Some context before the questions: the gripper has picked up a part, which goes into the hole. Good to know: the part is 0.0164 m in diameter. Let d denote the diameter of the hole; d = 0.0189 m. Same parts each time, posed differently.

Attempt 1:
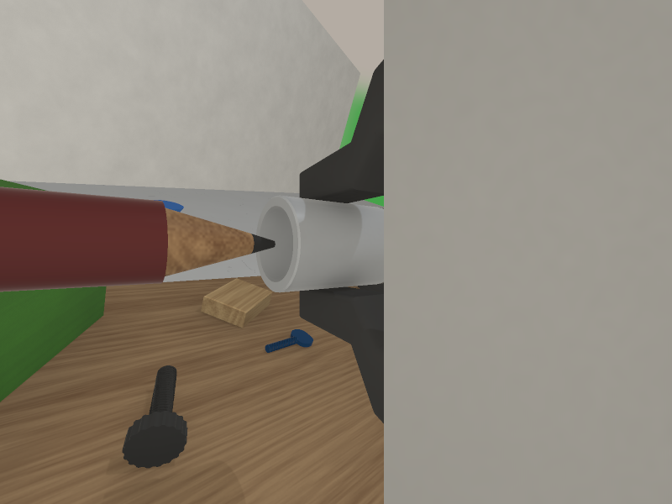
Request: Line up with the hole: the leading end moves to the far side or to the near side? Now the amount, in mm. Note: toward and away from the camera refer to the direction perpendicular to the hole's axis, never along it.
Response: 0.0 mm

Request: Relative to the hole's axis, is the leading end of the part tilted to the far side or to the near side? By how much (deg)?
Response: 0°
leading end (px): (273, 244)

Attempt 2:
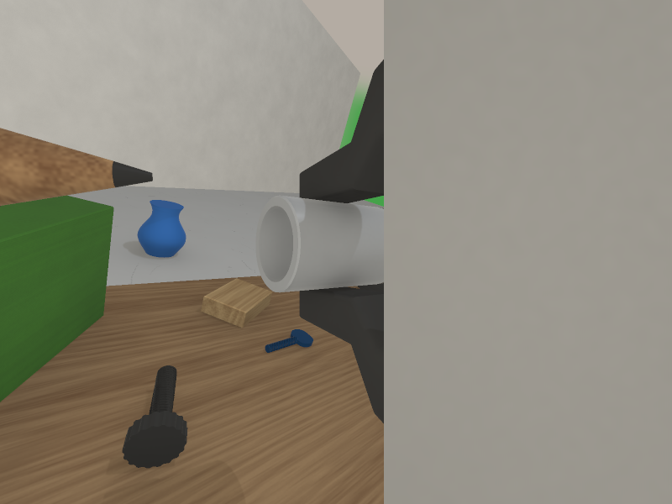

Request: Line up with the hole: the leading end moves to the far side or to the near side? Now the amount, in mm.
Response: 2.5 mm to the near side

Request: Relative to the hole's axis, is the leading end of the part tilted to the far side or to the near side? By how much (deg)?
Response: 12° to the near side
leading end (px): (152, 177)

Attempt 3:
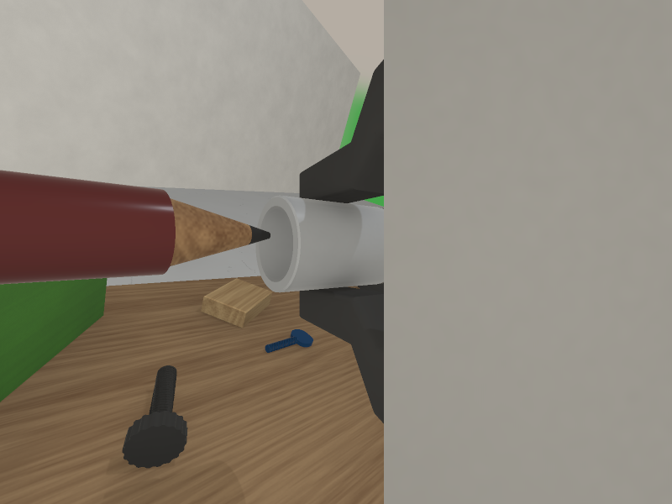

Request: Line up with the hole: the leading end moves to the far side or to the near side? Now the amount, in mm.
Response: 1.5 mm to the near side

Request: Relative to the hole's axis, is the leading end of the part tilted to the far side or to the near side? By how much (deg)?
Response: 9° to the far side
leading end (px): (268, 235)

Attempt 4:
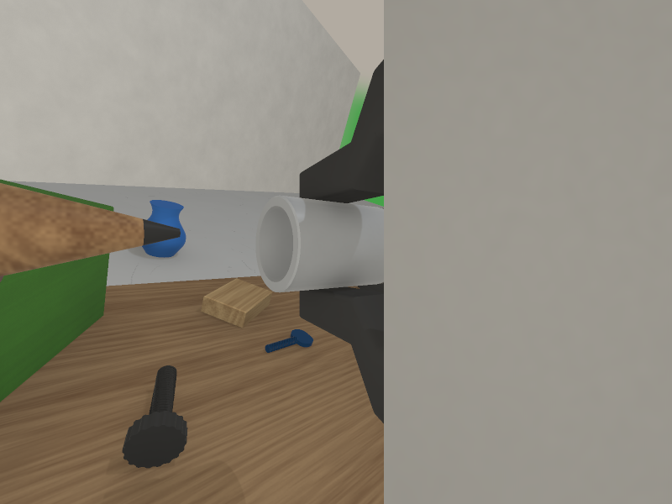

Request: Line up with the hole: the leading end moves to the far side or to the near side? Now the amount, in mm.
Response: 4.0 mm to the far side

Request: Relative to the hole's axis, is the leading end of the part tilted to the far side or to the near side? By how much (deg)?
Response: 1° to the near side
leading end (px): (179, 232)

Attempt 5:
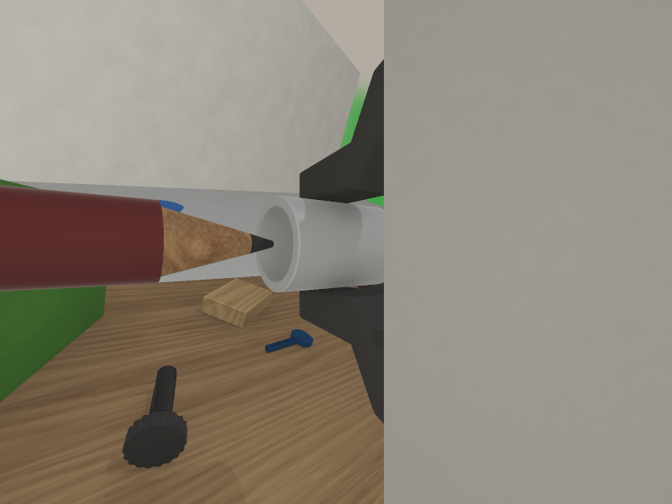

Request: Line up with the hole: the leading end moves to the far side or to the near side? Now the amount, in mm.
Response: 0.6 mm to the far side

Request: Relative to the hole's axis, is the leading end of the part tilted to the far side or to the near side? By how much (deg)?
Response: 0°
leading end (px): (272, 244)
